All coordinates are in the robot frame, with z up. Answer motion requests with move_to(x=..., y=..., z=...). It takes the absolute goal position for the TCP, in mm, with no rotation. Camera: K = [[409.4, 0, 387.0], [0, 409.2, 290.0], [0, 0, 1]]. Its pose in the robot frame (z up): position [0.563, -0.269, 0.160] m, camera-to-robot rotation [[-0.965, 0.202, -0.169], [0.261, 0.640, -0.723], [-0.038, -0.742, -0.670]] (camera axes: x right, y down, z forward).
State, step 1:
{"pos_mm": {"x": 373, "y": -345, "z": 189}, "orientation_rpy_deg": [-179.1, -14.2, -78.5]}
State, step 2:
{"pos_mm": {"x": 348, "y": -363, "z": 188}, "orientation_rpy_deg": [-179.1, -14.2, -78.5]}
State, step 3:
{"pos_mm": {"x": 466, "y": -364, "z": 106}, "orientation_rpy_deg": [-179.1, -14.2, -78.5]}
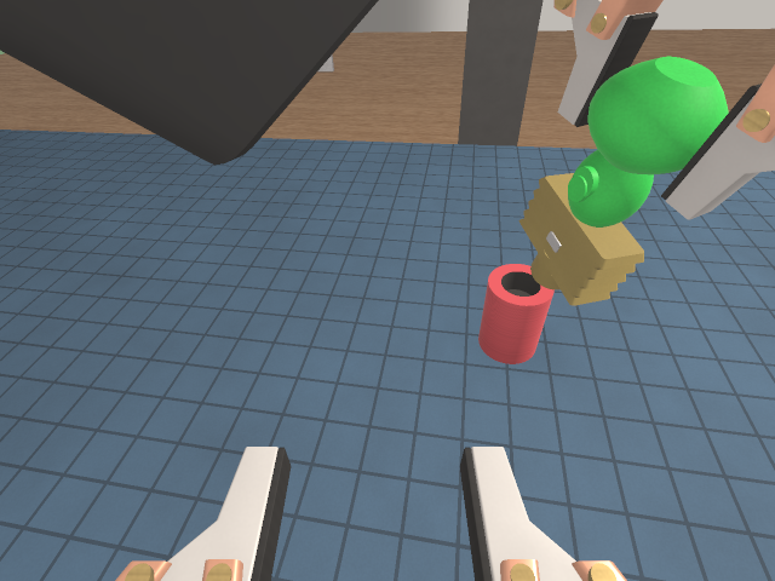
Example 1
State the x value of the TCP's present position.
466
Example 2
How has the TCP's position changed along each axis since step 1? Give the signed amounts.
{"x": 93, "y": -19, "z": -83}
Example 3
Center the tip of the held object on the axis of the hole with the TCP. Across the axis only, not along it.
move_to(x=472, y=-373, z=106)
